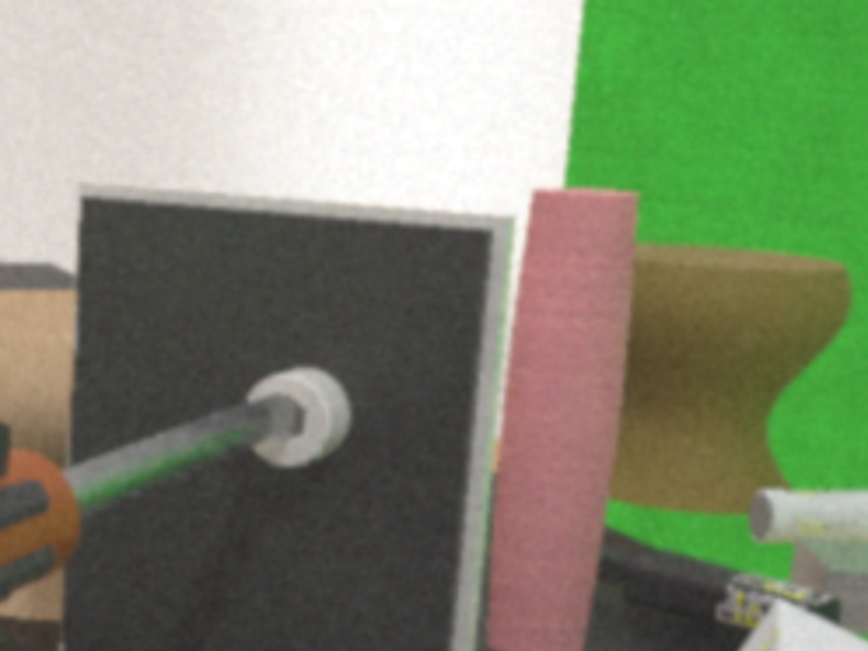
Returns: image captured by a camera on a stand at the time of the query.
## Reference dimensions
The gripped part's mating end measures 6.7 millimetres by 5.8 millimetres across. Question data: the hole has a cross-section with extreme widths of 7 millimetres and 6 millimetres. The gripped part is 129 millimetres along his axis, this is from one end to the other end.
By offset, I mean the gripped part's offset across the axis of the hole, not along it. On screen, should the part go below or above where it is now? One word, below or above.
below
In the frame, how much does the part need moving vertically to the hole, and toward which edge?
1.8 mm, toward the bottom edge
